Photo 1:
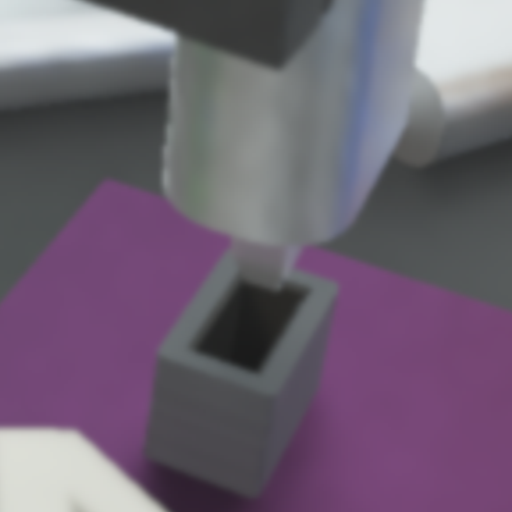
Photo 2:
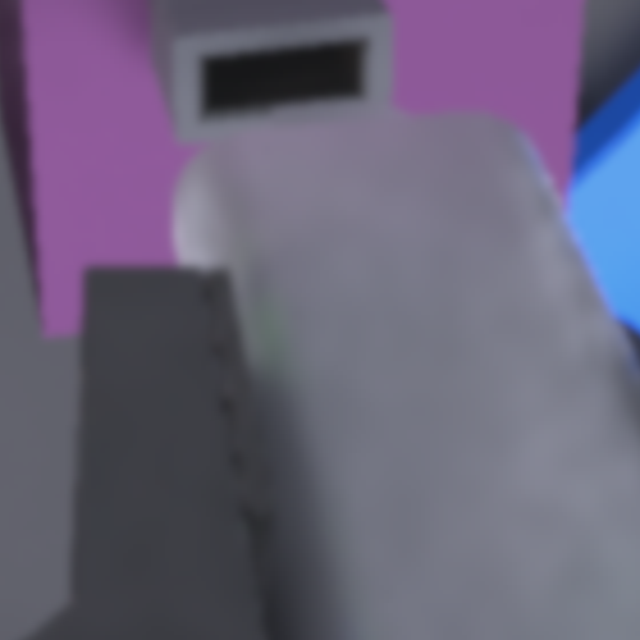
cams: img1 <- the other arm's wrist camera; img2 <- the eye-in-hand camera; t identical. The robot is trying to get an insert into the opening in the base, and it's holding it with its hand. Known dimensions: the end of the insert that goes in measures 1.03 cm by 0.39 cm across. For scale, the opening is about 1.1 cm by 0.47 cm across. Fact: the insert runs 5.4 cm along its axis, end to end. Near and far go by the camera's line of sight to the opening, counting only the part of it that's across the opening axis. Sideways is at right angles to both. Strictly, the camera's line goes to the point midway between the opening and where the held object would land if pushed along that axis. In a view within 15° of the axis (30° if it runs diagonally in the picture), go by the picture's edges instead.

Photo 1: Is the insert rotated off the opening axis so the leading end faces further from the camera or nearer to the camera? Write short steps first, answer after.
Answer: If it were straight, the insert would be seen about 56° from end-on
It's seen about 53° from end-on
Its tail end leans 56 - 53 = 3° nearer to the camera, so its leading end points further from the camera
Answer: Further
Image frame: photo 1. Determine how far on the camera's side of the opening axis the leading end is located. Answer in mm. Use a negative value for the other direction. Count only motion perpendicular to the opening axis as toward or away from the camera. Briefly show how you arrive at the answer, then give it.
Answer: Photo 1: leading end at (275, 260), opening at (250, 317)
Photo 2: leading end at (326, 118), opening at (283, 80)
Let g be the gap along the axis, d the offset away from photo 1's camera, and s the offset to the right in photo 1
s ≈ 1.0 mm
In photo 1 it looks 4.4 mm out along the axis: 0.81 g + 0.59 d = 4.4
In photo 2 it looks 1.7 mm across the axis (right is positive): 1.0 d - 0.09 s = 1.7
Solving: g = 4.1 mm, d = 1.8 mm
Answer: -1.8
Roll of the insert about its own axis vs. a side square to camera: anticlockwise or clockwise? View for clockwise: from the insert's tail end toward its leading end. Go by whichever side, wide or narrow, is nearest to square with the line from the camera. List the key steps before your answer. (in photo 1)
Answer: Across its leading end, its midline runs from (259, 255) to (292, 265)
Square to the camera, that would run from (258, 257) to (293, 262)
So it's rolled about 15° clockwise
Answer: Clockwise
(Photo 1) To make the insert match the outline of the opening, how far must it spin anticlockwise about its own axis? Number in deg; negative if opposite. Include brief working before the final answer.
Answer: Across its leading end, its midline runs from (259, 255) to (292, 265)
Matched to the opening, that would run from (259, 255) to (292, 265)
So it's rolled about 0°
Answer: 0
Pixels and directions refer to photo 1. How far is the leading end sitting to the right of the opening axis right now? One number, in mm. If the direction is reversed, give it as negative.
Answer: 1.0
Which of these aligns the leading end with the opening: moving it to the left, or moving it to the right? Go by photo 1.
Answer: Left
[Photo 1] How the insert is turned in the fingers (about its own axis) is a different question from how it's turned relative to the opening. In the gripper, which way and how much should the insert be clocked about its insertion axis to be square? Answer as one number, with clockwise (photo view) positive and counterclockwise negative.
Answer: 5°
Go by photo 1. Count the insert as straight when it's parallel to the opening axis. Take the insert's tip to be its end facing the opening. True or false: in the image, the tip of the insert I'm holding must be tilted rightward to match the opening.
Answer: False
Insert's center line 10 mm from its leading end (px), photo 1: (289, 145)
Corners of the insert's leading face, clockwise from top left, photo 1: (273, 230), (307, 240), (278, 291), (243, 280)
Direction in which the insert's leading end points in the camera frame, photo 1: [-0.01, 0.86, 0.51]
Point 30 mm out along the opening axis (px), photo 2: (406, 376)
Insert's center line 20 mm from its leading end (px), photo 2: (390, 306)
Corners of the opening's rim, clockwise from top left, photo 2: (204, 60), (363, 42), (361, 99), (205, 117)
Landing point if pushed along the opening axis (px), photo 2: (312, 84)
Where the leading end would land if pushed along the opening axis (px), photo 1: (267, 306)
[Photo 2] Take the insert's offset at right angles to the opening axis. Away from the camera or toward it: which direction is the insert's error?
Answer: Away from the camera.
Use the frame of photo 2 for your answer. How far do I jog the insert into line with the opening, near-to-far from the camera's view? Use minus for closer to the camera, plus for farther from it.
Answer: -1.2 mm
